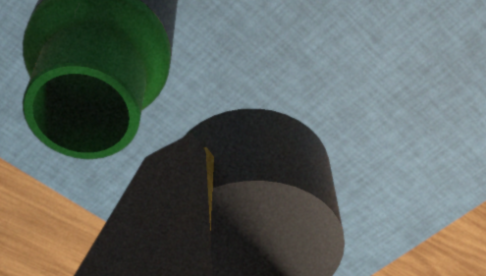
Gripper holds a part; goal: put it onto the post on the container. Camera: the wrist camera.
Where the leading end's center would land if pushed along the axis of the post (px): (246, 122)
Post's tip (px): (81, 115)
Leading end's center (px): (249, 174)
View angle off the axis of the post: 36°
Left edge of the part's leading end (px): (169, 165)
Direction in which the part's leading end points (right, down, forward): [-0.02, -0.64, 0.77]
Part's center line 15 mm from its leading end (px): (252, 233)
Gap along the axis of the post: 16.0 mm
